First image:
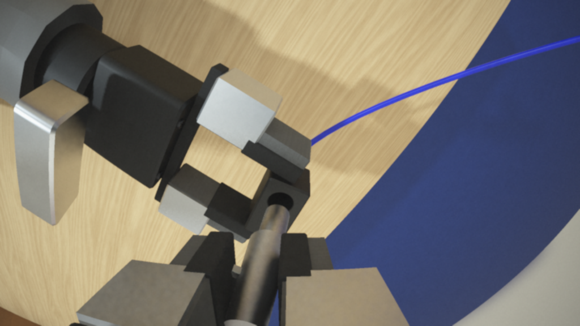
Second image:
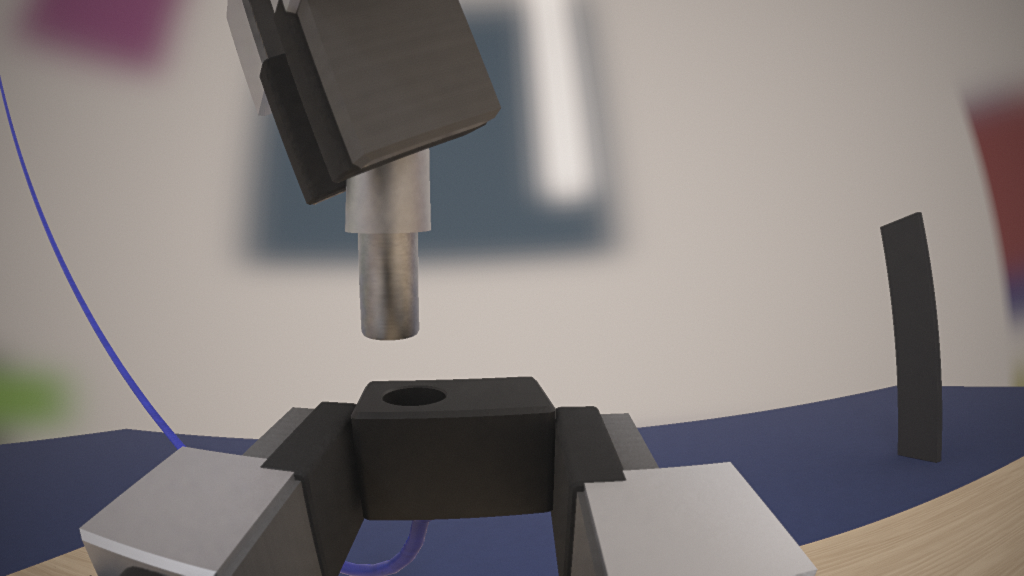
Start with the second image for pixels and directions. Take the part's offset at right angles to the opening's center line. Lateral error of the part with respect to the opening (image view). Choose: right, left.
Left
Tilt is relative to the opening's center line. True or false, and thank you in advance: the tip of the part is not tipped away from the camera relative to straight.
False
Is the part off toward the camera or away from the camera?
toward the camera
